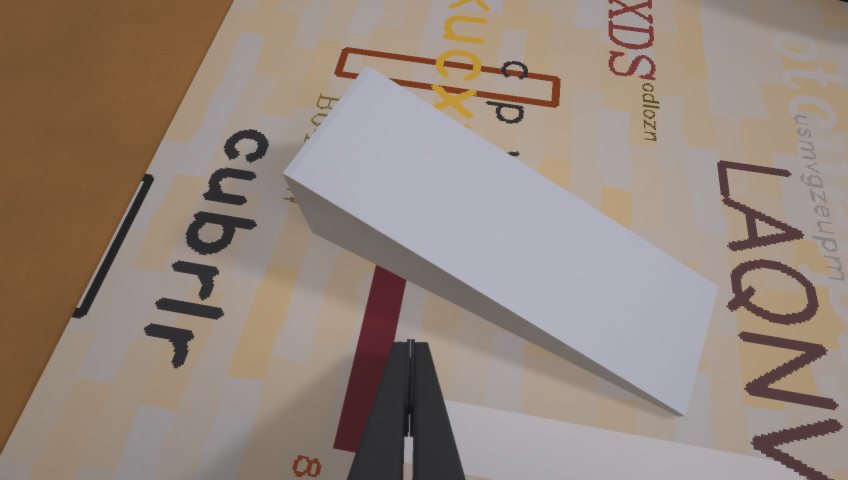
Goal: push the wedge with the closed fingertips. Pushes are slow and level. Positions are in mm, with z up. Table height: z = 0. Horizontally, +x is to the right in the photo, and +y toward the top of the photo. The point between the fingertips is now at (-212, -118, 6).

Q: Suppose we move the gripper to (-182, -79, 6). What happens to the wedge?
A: It slides, and turns counterclockwise by about 40° (seen from above).
